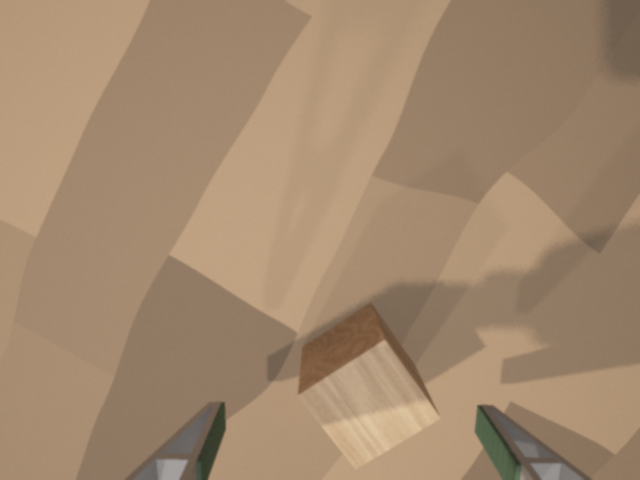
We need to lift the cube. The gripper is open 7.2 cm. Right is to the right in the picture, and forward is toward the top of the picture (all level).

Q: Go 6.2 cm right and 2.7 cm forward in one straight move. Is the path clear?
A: No.
